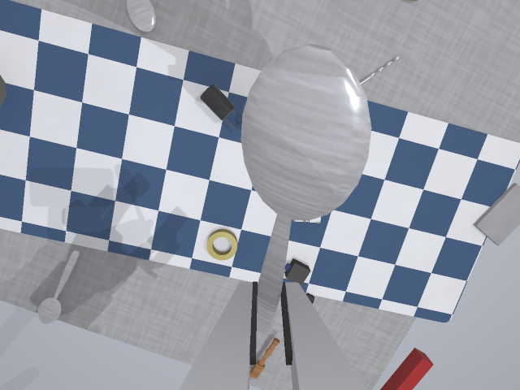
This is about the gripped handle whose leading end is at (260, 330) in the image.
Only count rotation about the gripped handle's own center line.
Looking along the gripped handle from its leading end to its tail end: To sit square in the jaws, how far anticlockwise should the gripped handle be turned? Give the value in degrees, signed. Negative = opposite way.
-27
